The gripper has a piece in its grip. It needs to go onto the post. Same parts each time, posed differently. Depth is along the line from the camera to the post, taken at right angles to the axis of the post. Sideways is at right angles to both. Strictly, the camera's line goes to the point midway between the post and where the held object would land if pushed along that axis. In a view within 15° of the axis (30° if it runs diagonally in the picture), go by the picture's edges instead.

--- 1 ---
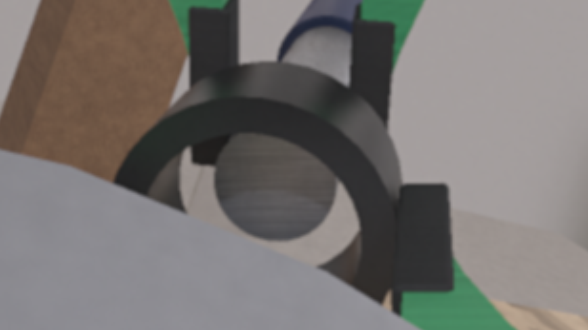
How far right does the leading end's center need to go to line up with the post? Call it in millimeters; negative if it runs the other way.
0.0
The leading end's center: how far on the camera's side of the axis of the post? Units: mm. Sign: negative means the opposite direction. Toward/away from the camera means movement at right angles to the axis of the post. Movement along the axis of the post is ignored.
0.0
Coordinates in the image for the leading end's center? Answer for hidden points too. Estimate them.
(274, 184)

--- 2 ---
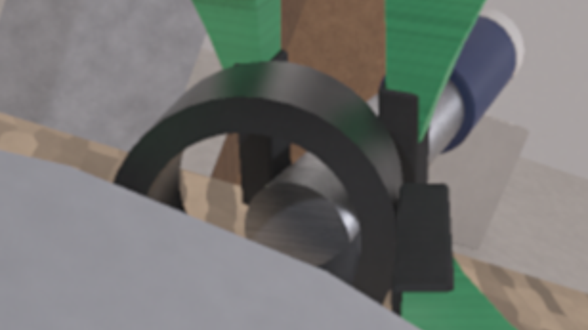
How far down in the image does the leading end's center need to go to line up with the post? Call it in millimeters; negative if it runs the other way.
8.0
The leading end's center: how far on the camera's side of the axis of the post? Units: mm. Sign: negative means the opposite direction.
7.4
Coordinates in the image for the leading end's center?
(274, 184)

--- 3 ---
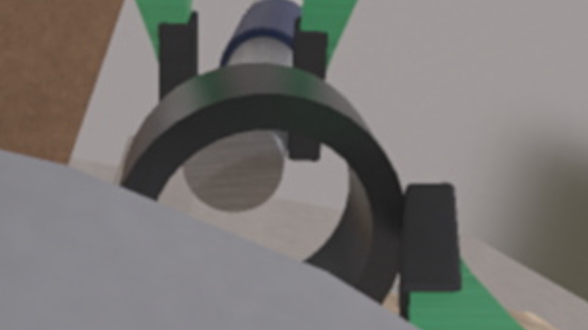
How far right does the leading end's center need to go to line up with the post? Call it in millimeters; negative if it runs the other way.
-4.1
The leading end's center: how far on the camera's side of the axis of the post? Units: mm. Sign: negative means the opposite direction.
8.9
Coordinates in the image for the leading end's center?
(253, 187)

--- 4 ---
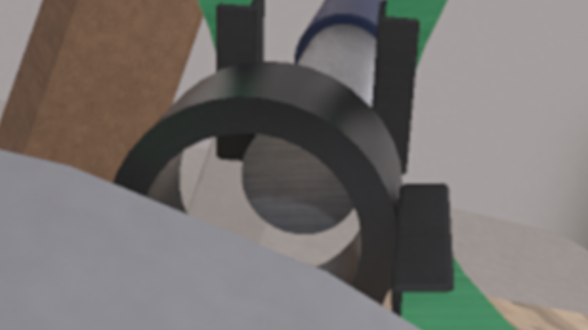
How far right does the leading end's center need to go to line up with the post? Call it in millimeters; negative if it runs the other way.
3.3
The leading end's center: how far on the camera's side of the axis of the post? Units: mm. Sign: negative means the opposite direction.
-1.4
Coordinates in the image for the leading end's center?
(274, 184)

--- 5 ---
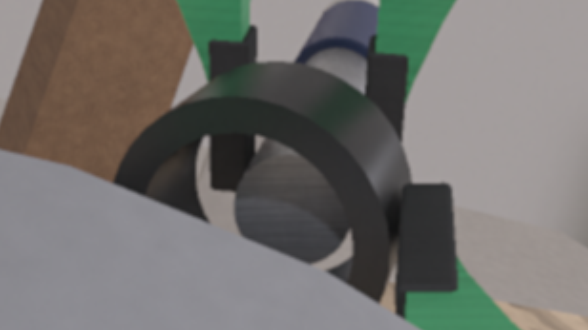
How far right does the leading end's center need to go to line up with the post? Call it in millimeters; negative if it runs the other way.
2.3
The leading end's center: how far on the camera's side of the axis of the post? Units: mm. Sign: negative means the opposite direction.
5.5
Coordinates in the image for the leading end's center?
(286, 185)

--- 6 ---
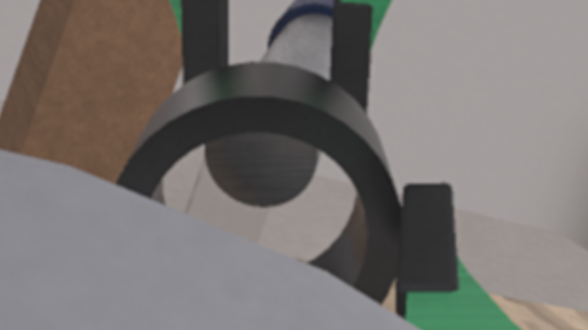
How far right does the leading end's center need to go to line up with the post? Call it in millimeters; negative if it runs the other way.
-2.2
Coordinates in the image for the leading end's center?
(260, 185)

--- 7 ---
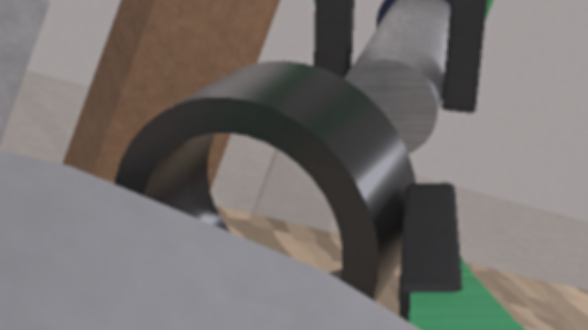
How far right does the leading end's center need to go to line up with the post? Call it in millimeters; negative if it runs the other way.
7.4
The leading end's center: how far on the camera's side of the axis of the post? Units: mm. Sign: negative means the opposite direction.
-6.3
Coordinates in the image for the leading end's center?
(293, 184)

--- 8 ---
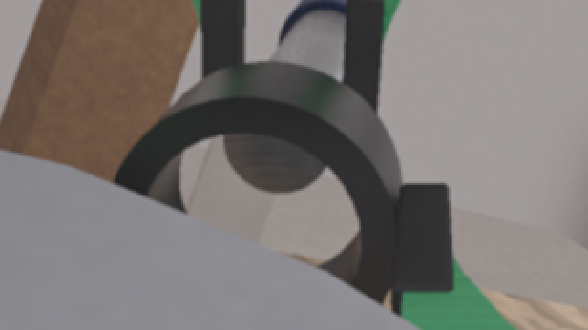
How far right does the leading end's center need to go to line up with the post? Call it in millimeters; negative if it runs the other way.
-2.4
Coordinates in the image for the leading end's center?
(274, 184)
